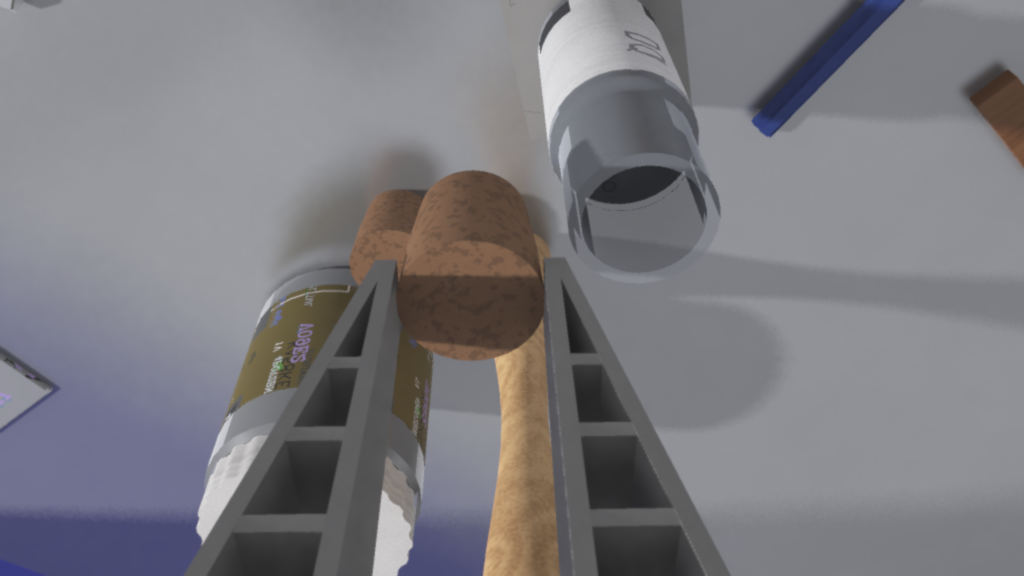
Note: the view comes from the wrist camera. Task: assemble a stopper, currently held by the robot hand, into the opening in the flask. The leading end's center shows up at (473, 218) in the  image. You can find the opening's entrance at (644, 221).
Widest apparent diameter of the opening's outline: 127 px
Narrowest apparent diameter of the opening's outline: 105 px
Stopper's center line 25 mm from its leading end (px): (471, 294)
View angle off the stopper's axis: 31.2°
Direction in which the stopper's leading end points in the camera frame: [-0.02, -0.58, 0.81]
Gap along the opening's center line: 2 mm
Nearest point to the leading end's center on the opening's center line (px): (645, 225)
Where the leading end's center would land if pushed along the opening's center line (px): (473, 213)
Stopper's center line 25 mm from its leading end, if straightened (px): (471, 294)
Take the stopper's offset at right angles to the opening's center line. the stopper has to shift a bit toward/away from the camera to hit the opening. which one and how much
away, 6 mm
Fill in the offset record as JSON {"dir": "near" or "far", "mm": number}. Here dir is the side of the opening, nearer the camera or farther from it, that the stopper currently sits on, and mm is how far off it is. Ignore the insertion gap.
{"dir": "near", "mm": 6}
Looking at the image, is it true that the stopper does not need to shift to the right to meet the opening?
No
